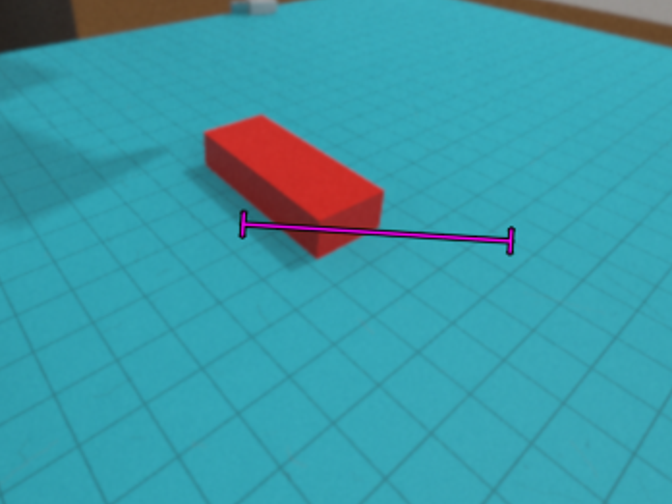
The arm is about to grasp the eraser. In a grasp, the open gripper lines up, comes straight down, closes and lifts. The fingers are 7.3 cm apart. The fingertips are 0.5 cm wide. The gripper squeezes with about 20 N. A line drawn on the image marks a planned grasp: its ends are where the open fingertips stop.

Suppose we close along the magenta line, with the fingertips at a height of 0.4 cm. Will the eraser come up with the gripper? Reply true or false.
false
